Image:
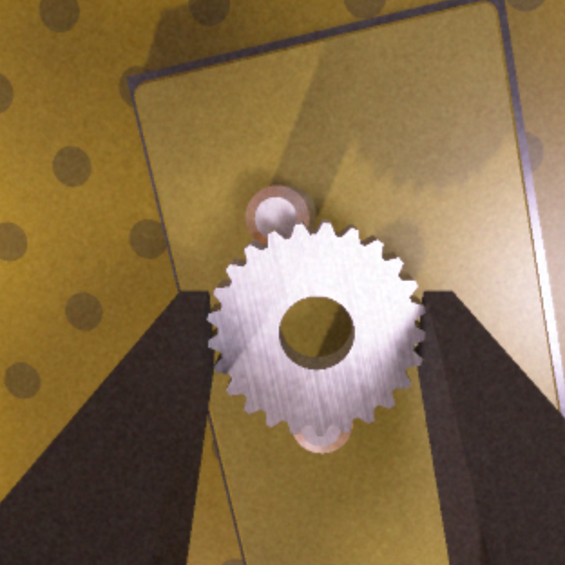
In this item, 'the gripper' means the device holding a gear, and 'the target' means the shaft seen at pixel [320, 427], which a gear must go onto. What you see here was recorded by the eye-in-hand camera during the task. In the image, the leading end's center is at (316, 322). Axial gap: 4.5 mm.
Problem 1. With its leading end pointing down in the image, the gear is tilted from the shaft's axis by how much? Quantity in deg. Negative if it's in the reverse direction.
-2
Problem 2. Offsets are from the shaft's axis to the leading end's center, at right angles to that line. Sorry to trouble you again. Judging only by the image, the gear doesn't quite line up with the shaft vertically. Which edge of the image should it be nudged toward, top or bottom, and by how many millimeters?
Bottom, 20.6 mm
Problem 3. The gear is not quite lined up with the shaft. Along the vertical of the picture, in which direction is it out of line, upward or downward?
Upward
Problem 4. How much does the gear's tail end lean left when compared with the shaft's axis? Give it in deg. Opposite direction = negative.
-5
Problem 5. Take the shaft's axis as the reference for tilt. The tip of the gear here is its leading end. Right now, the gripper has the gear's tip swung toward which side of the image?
Left
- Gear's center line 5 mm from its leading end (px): (316, 329)
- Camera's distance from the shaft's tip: 14.1 cm
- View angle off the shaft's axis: 19°
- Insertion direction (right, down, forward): [0.08, -0.19, 0.98]
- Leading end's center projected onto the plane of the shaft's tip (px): (318, 318)
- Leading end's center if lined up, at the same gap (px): (319, 435)
